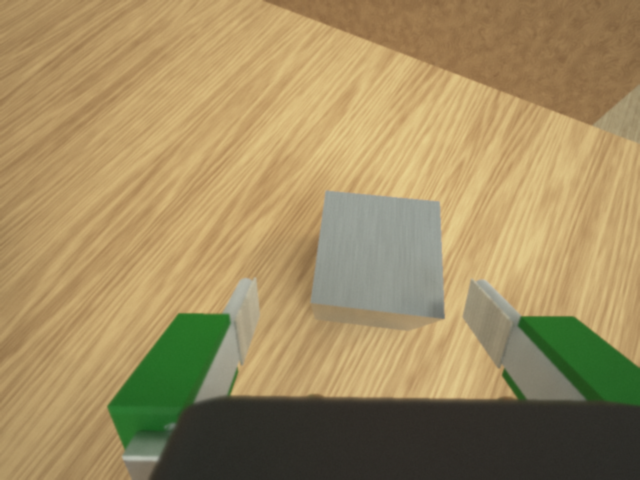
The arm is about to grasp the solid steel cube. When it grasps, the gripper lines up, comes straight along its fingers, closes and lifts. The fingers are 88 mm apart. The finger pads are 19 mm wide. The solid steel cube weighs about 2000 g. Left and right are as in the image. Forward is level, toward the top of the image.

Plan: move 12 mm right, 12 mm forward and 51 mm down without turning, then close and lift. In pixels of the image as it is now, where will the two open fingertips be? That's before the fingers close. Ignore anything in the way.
(297, 293) and (443, 294)

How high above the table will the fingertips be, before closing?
29 mm

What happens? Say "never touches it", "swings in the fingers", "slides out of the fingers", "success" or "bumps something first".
swings in the fingers

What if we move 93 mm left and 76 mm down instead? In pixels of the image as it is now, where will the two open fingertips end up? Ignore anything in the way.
(145, 319) and (275, 320)

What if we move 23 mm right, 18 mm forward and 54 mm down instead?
(315, 284) and (457, 285)

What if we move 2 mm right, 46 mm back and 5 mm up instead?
(251, 424) and (504, 428)
